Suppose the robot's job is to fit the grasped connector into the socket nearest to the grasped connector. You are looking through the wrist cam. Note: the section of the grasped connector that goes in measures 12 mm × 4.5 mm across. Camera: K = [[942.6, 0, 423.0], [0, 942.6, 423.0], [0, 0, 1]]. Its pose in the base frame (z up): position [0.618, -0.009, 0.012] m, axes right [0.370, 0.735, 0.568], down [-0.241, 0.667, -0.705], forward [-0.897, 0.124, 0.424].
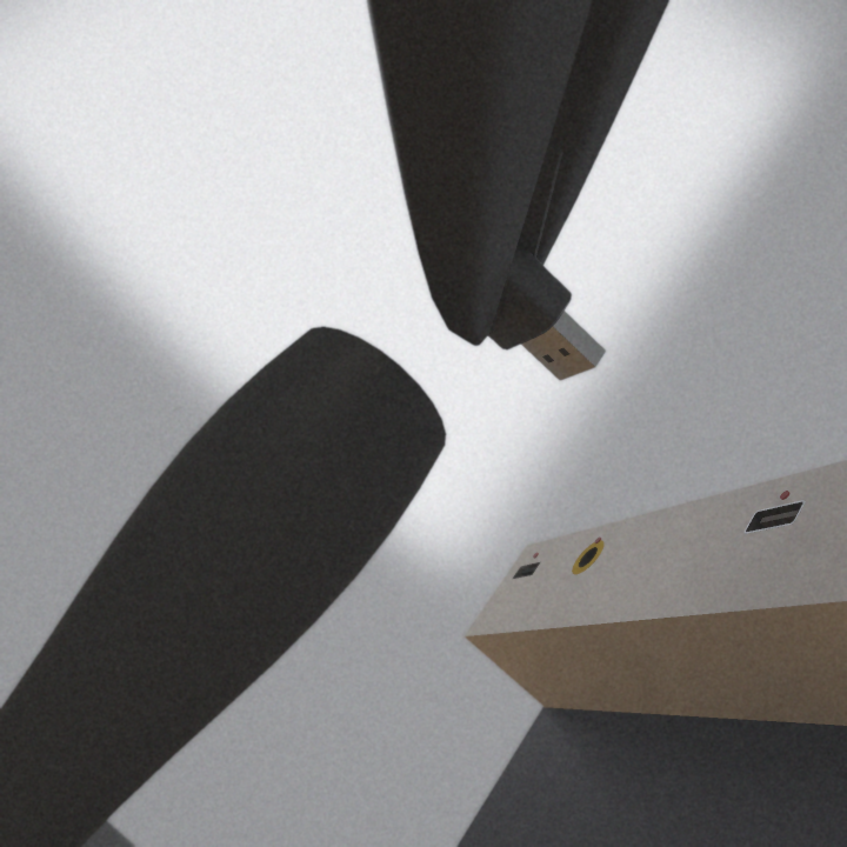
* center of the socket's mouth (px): [773, 517]
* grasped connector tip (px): [583, 366]
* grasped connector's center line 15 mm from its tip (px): [526, 313]
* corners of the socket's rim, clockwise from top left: [756, 512], [804, 501], [792, 522], [744, 532]
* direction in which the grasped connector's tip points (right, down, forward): [0.73, 0.64, 0.23]
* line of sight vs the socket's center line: 64°
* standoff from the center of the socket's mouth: 45 mm

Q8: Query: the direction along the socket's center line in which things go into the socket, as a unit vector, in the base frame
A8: [0.00, 1.00, 0.00]

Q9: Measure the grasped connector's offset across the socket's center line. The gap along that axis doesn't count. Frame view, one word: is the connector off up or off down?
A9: down

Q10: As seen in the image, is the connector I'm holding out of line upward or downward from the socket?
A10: downward

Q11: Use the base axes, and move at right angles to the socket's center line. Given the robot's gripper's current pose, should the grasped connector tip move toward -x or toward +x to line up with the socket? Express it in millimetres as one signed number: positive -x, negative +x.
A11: -7

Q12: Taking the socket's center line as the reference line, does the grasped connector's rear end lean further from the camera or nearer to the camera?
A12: nearer

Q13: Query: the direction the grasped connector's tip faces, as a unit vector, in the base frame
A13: [-0.09, 0.99, 0.06]

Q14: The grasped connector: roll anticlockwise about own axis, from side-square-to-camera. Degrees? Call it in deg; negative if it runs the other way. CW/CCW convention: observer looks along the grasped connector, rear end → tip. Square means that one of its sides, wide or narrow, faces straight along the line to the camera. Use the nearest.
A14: 33

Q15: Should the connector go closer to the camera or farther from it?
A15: Closer
